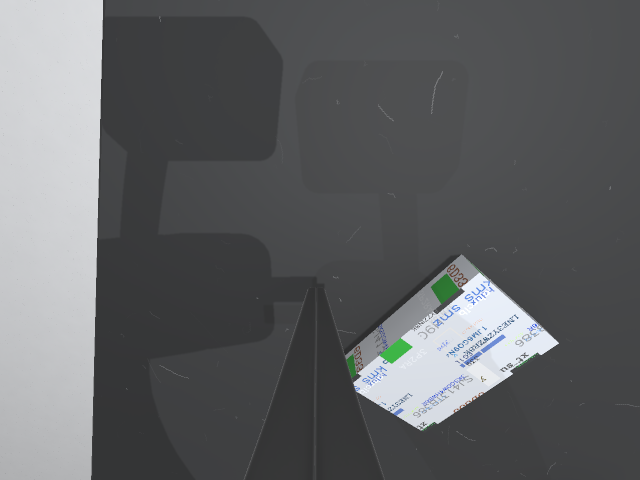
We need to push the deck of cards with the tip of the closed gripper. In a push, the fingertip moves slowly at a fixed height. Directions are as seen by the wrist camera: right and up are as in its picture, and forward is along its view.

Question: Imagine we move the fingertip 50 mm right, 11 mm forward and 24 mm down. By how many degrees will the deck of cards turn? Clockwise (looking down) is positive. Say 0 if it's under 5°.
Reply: 0
